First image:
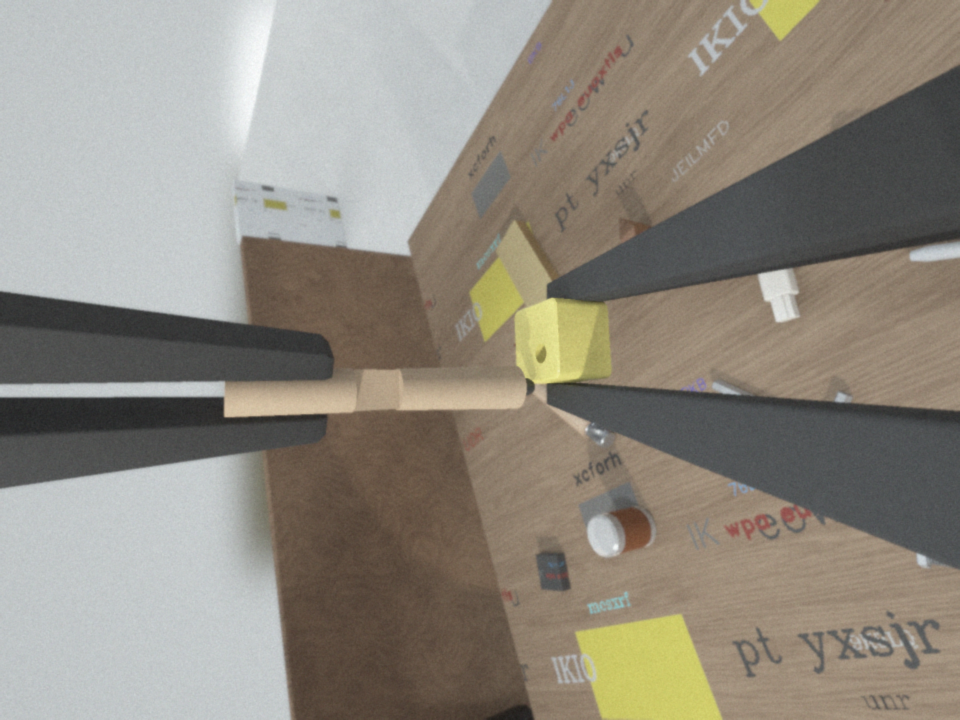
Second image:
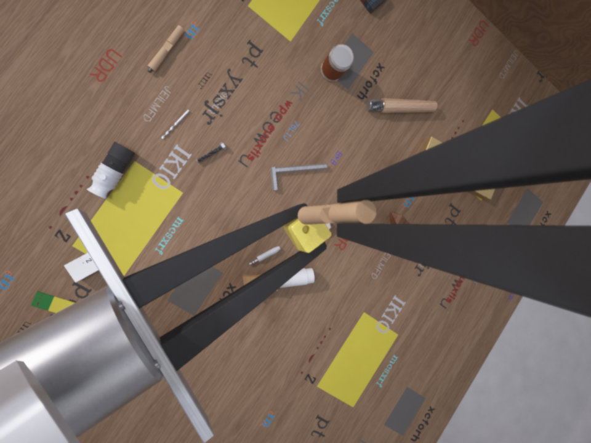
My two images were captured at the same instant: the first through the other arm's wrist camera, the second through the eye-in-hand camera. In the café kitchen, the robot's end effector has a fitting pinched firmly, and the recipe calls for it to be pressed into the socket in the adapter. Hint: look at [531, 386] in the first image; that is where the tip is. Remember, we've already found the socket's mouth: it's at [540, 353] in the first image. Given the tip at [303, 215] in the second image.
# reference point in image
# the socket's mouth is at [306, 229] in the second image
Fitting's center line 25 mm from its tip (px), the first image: [440, 388]
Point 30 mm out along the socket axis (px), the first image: [429, 351]
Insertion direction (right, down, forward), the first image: [0.90, 0.01, 0.44]
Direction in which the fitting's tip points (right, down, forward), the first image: [0.90, 0.00, 0.44]
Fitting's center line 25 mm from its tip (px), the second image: [320, 214]
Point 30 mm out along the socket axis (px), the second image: [327, 230]
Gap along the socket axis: 1.4 mm
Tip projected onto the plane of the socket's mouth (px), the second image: [302, 215]
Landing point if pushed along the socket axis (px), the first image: [536, 386]
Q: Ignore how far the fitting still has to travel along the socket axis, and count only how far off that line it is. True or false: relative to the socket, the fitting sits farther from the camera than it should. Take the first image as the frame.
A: True
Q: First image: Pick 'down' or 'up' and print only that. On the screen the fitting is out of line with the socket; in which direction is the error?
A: down
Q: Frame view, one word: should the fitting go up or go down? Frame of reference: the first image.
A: up
